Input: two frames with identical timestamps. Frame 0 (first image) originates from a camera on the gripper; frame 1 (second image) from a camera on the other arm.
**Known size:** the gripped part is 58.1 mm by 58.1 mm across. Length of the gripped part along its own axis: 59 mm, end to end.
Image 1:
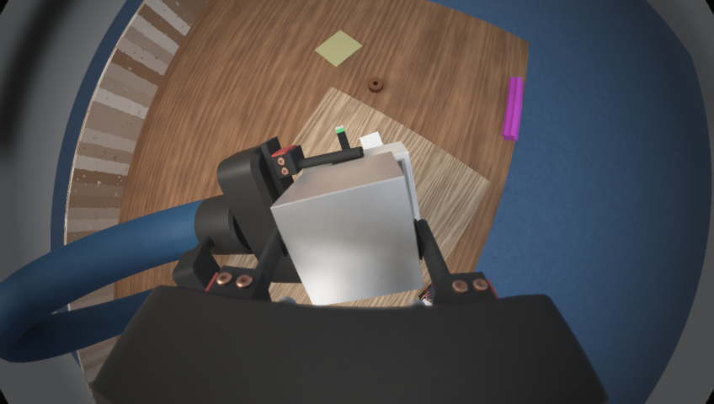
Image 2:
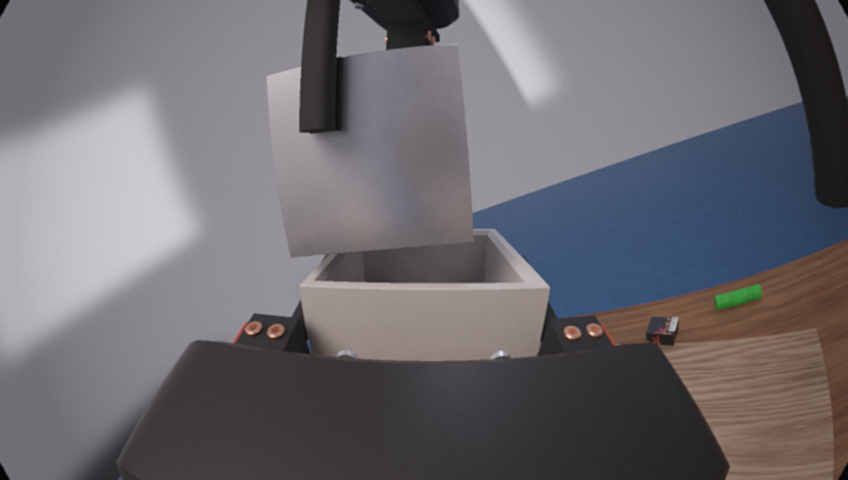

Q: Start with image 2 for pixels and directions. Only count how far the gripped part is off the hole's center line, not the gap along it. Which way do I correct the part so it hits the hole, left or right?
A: right
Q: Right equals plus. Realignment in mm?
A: 14 mm
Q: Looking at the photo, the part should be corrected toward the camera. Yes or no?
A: No
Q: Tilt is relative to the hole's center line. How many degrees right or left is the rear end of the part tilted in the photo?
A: 6° left.
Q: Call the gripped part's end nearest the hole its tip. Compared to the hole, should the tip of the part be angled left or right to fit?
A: Left.
